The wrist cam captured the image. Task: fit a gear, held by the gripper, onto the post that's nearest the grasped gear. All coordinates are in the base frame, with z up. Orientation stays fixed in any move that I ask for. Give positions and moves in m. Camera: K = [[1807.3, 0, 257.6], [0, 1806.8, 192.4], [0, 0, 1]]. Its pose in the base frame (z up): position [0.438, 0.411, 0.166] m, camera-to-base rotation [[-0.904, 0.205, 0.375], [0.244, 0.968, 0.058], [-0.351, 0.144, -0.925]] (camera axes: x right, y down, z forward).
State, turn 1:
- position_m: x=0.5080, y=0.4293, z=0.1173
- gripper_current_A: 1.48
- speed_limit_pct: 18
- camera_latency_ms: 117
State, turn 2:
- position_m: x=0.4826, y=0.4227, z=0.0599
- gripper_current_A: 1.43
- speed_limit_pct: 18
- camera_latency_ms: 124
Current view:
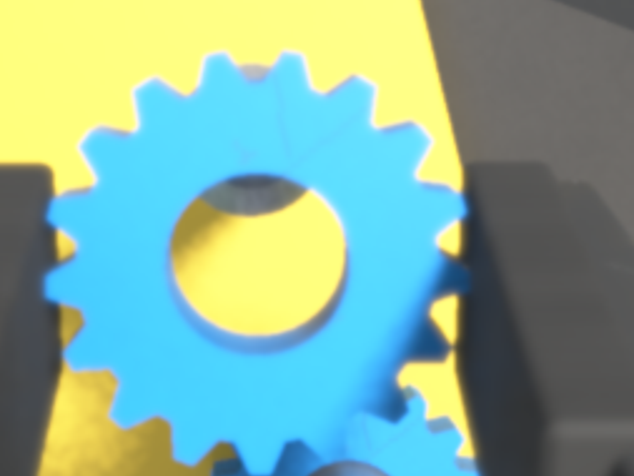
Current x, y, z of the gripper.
x=0.4826, y=0.4227, z=0.0599
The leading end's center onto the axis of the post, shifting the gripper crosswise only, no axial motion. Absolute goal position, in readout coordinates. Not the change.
x=0.4814, y=0.4160, z=0.0594
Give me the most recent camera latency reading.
124 ms
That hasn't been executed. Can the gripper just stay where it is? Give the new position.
x=0.4826, y=0.4227, z=0.0599
